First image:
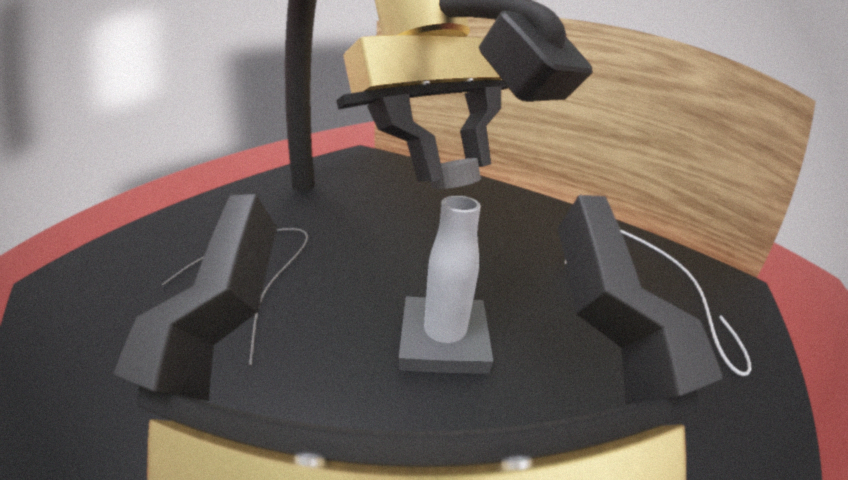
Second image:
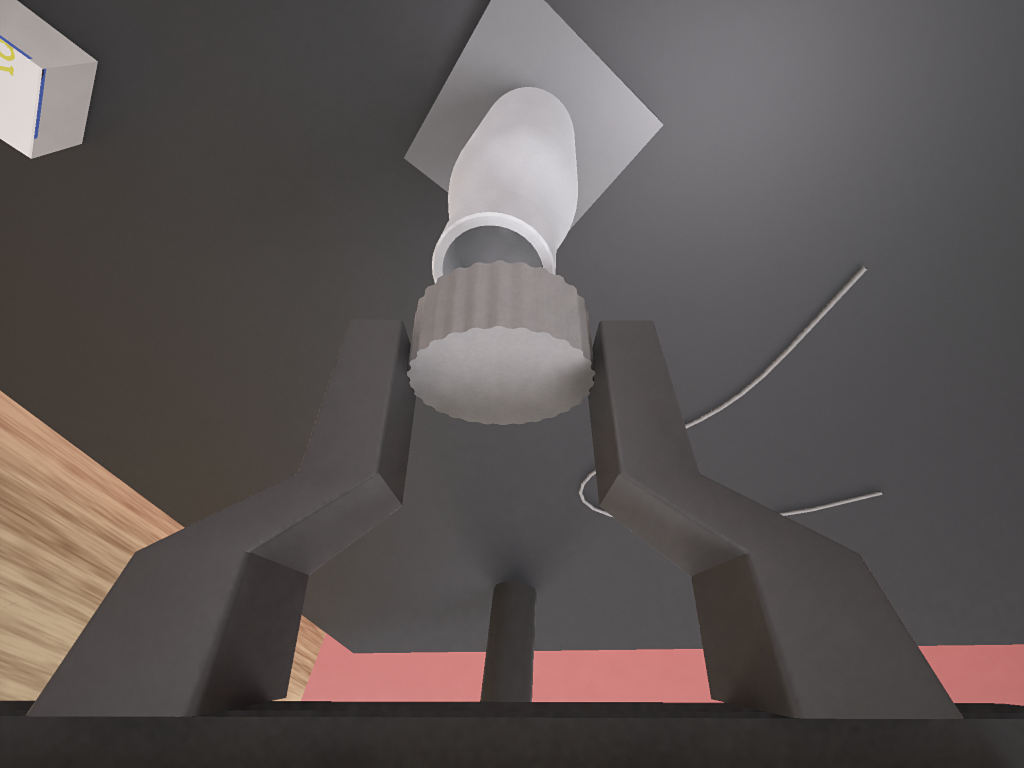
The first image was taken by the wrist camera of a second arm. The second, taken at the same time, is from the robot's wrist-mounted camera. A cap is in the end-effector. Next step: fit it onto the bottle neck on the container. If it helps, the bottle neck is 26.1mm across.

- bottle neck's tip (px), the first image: (461, 203)
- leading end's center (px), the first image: (456, 182)
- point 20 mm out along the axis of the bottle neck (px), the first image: (464, 174)
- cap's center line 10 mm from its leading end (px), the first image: (453, 167)
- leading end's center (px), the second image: (502, 324)
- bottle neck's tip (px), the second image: (492, 275)
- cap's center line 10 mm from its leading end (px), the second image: (501, 369)
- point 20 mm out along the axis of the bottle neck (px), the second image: (479, 328)
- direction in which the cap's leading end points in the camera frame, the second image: [0.00, -0.86, 0.52]
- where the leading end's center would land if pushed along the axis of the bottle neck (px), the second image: (509, 288)
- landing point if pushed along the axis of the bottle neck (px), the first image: (454, 202)
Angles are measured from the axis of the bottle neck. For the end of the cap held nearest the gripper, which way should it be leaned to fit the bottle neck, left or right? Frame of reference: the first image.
right
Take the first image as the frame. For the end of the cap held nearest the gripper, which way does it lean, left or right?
left
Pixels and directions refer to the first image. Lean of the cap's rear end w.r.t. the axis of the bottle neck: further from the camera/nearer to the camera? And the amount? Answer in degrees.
10° further
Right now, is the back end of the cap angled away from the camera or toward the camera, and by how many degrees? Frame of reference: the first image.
Away from the camera, 10 degrees
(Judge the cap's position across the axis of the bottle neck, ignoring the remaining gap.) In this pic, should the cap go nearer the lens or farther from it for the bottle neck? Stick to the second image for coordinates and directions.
Nearer
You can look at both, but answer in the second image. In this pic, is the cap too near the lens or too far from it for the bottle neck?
Too far
